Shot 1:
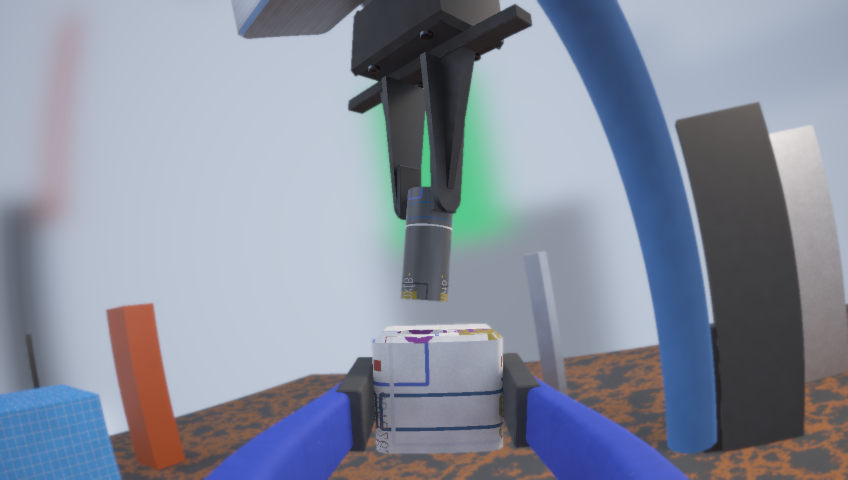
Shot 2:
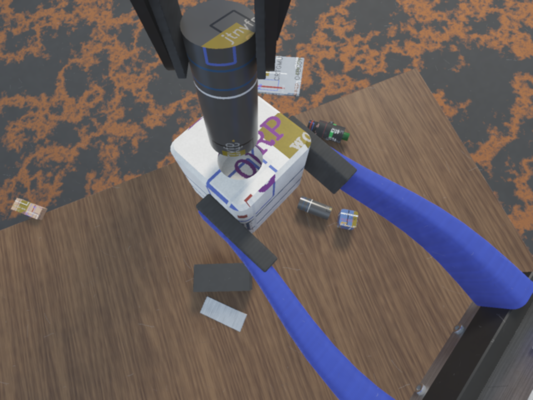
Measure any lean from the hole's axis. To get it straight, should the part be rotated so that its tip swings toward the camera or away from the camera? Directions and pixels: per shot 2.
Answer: Away from the camera
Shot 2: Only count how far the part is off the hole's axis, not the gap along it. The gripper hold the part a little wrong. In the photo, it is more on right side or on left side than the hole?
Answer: Left side
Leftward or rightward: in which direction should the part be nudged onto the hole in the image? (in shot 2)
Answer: Rightward
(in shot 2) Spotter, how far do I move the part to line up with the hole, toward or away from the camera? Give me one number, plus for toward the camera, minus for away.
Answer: +3.1 mm
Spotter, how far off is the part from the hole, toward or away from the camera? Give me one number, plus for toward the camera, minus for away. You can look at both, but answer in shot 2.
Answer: -3.1 mm
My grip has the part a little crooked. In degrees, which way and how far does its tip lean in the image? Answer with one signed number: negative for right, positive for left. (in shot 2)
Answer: 2.4°
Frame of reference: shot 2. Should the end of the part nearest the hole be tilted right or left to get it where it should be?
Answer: right
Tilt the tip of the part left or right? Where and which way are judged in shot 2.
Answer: Right
